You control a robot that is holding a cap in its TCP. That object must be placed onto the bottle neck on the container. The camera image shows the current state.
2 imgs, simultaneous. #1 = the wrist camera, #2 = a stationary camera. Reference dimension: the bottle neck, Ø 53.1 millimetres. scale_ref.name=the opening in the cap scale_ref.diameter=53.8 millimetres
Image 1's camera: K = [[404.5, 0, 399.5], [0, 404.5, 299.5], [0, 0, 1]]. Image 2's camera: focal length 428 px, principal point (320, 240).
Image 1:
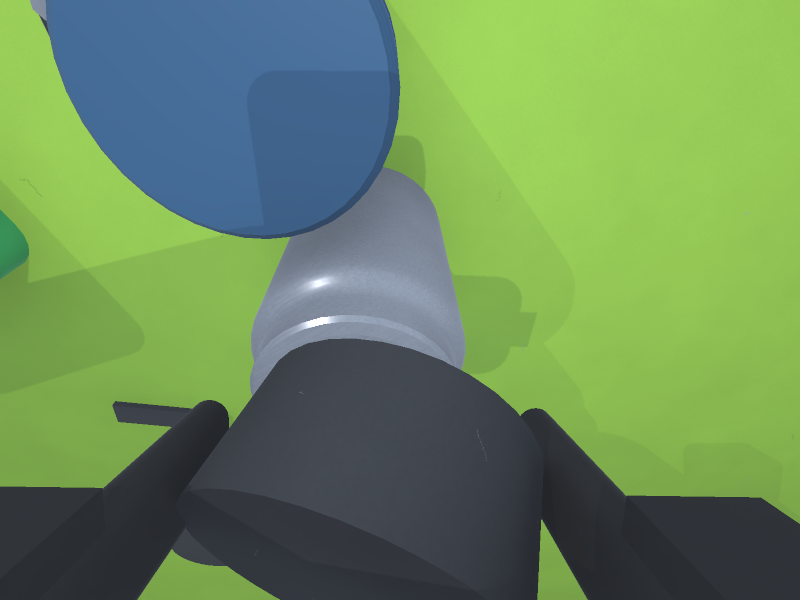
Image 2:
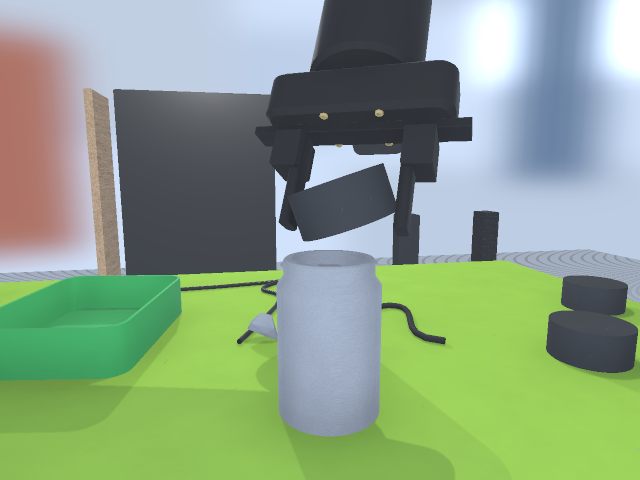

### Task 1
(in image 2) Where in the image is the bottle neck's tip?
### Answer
(329, 257)
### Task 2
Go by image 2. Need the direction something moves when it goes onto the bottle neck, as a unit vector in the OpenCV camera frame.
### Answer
[0.00, 0.99, 0.15]
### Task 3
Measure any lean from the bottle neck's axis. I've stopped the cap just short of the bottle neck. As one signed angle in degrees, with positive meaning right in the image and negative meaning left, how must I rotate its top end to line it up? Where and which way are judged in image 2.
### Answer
19°
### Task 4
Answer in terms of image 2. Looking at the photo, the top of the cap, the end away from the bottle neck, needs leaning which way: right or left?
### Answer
right
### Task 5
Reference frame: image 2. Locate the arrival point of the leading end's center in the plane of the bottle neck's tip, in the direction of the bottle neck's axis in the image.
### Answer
(349, 255)
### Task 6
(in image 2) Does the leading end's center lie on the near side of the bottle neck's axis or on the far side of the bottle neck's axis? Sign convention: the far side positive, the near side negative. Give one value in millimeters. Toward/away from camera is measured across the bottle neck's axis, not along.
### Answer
5.7
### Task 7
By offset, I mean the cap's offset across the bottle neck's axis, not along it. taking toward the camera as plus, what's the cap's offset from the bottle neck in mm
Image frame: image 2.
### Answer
-5.7 mm
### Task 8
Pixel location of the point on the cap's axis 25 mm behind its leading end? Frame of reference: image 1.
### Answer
(346, 575)
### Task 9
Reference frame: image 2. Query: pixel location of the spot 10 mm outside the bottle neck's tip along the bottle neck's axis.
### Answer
(329, 240)
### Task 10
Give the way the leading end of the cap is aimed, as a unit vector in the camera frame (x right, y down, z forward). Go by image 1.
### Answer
[0.30, -0.61, 0.73]
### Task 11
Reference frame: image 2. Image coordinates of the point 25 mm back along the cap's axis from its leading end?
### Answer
(336, 183)
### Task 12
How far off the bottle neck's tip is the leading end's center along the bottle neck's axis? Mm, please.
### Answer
18.4 mm
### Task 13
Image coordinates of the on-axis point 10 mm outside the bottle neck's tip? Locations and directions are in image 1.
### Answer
(352, 432)
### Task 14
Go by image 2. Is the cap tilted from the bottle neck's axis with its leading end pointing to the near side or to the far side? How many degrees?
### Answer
near side, 1 deg
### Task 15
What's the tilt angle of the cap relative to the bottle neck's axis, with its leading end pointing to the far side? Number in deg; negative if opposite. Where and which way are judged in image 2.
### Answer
-1
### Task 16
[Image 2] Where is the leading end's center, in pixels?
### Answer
(350, 224)
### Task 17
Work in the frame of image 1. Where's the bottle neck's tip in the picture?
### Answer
(355, 399)
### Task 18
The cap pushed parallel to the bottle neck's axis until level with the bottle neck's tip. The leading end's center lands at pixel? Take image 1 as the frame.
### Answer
(394, 375)
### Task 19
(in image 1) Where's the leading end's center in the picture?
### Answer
(395, 441)
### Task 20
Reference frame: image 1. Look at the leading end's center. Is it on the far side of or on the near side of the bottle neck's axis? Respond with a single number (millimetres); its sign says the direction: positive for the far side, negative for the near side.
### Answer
-9.2
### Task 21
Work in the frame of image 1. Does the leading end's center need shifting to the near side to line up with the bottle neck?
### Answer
no
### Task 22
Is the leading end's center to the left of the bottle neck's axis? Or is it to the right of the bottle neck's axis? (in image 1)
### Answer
right
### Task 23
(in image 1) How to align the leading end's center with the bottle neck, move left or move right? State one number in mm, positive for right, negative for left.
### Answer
-9.4
